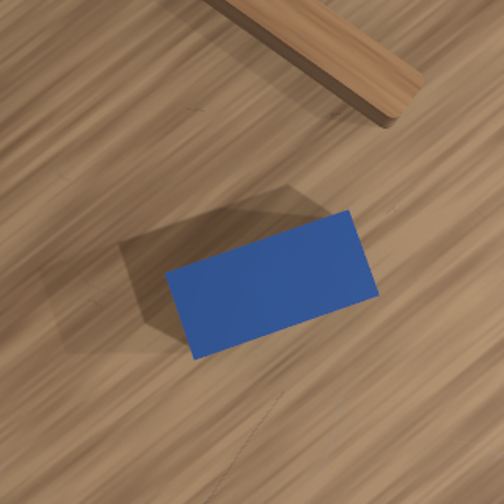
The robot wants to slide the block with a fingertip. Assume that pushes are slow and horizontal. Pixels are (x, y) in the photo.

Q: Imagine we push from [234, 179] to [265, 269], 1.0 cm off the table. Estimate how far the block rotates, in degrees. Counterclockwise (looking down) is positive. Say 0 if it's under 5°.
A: 0
